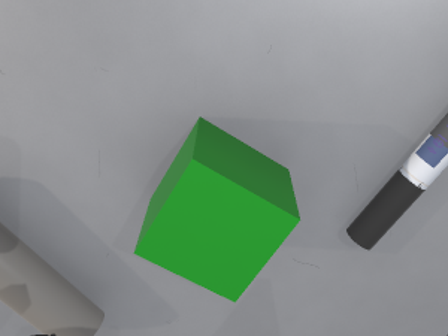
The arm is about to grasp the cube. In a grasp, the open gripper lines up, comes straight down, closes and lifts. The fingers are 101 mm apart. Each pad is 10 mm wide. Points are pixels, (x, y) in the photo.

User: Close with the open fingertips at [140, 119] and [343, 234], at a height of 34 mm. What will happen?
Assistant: It's held firmly, and lifts cleanly.
